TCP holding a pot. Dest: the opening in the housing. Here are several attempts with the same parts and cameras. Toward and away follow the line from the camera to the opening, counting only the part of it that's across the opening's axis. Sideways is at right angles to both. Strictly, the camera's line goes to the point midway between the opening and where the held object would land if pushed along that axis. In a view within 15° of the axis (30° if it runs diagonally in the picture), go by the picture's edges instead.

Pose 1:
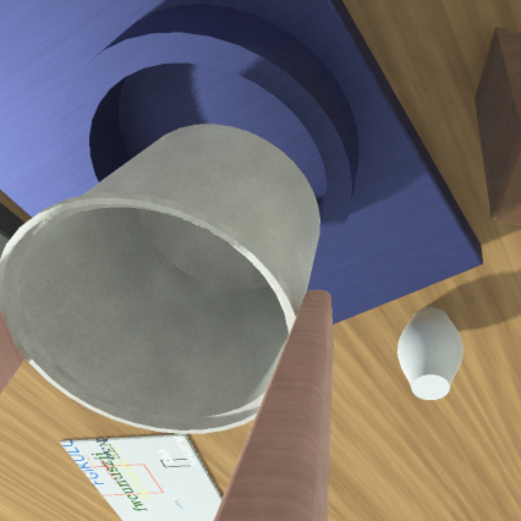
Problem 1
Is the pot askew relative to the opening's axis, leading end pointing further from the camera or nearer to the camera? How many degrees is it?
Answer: Further, 5°
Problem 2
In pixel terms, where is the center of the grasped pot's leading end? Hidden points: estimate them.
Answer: (228, 214)

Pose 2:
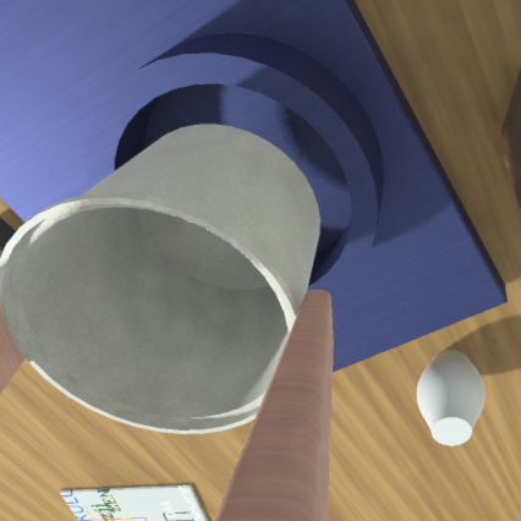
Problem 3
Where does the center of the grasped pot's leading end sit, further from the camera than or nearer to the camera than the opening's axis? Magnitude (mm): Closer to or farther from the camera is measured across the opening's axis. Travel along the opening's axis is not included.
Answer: 0.0 mm
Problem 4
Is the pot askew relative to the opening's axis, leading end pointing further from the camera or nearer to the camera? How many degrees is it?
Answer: 0°
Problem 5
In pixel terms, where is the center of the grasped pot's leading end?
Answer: (228, 214)

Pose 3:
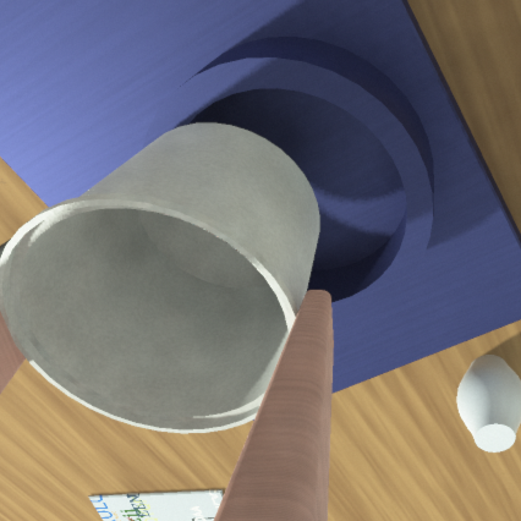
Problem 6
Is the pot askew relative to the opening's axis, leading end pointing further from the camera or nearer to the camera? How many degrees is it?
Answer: 0°
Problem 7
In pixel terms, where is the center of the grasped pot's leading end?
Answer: (227, 213)

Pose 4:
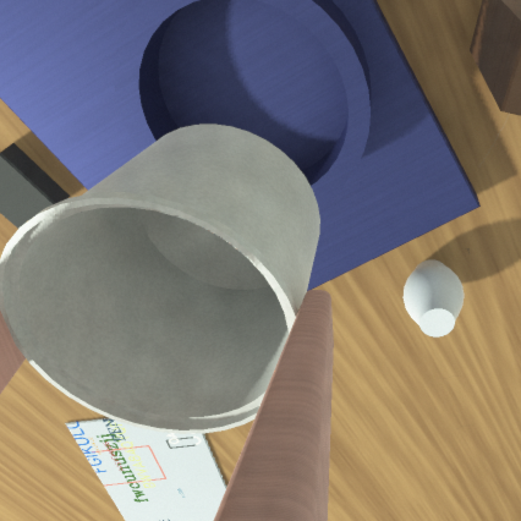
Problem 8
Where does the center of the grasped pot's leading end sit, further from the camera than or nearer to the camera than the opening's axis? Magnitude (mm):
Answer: Further, 9.0 mm
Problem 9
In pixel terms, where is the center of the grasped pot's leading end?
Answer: (228, 214)

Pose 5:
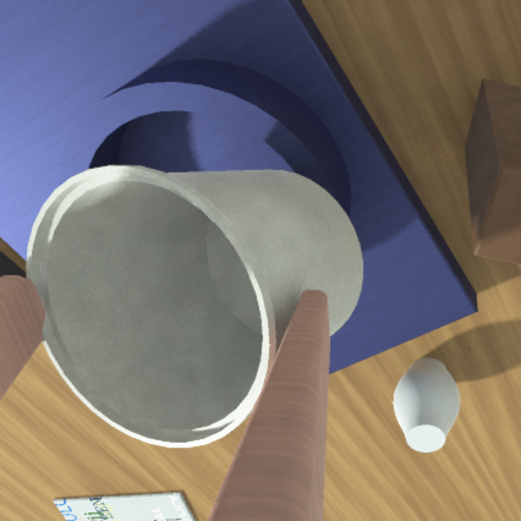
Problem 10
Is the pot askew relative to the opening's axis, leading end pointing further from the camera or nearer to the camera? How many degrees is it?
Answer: Further, 5°
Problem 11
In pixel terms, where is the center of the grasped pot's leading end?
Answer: (281, 260)

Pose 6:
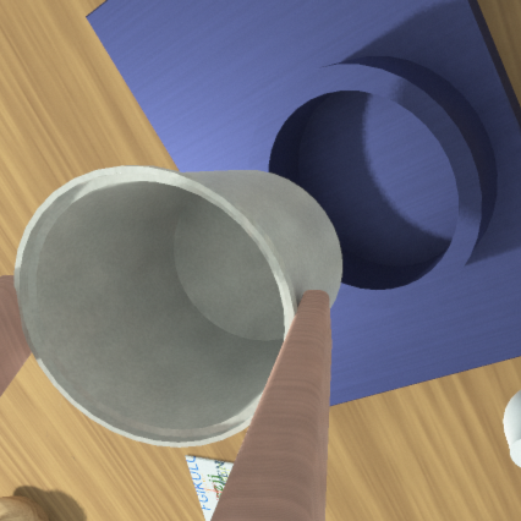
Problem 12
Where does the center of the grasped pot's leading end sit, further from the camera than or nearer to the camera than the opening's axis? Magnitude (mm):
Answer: Further, 15.4 mm
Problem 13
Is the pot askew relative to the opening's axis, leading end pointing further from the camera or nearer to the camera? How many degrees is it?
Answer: Further, 15°
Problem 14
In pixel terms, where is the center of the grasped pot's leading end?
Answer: (256, 259)

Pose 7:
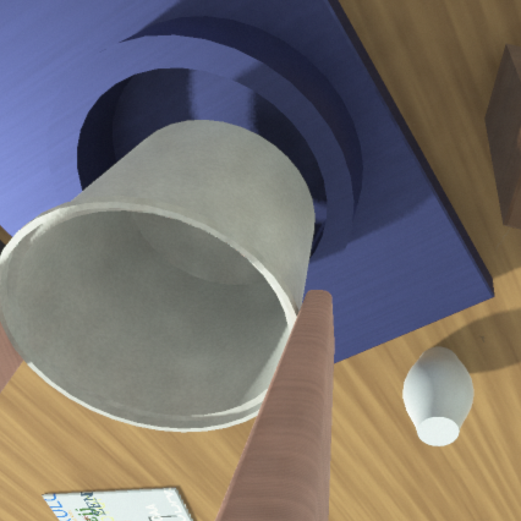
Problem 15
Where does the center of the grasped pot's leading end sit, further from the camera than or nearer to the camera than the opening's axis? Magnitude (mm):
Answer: 0.0 mm
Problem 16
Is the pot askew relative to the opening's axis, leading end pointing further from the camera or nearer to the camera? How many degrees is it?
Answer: 0°
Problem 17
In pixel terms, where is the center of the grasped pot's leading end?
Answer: (221, 210)

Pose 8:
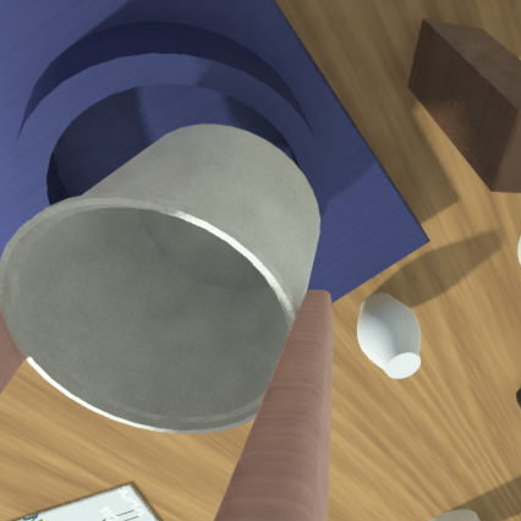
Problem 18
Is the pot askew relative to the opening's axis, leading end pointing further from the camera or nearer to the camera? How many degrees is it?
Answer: Further, 6°
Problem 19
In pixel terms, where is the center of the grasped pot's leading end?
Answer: (228, 214)
